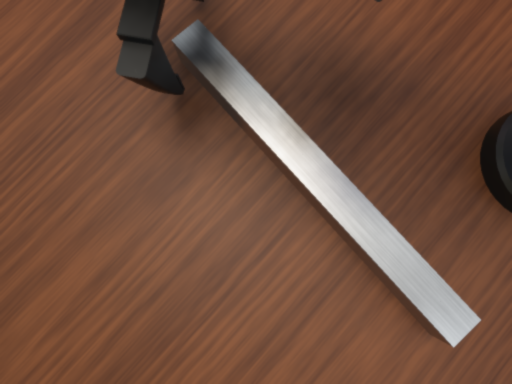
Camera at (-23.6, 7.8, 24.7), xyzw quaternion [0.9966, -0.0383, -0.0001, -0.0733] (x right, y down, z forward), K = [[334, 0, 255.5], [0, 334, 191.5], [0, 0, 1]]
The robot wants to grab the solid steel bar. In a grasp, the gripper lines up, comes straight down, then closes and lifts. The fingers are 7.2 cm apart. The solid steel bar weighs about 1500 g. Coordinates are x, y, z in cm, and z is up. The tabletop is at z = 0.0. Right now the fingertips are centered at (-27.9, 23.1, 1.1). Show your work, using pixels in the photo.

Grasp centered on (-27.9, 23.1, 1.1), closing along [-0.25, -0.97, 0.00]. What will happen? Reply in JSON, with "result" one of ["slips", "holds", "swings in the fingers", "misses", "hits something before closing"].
Open fingertips: (177, 87) and (196, 1)
Their height above the table: 1.1 cm
Way in: clear.
The fingers overlap it by 1.8 cm from their tips.
They meet a corner or a slope.
That's too steep for friction to hold.
Answer: {"result": "slips"}
